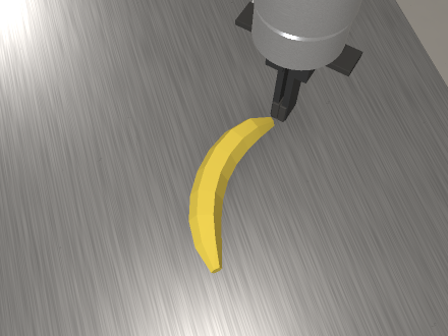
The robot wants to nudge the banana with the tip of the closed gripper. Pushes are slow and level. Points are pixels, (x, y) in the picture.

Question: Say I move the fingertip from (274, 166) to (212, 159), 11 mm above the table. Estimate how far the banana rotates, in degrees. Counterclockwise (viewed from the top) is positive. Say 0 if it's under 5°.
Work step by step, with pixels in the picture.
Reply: In the picture, it goes mostly left.
The center of mass is at (220, 179).
The push's line passes above the center of mass.
Pushing left, above the center of mass, turns it counterclockwise.
Answer: 24
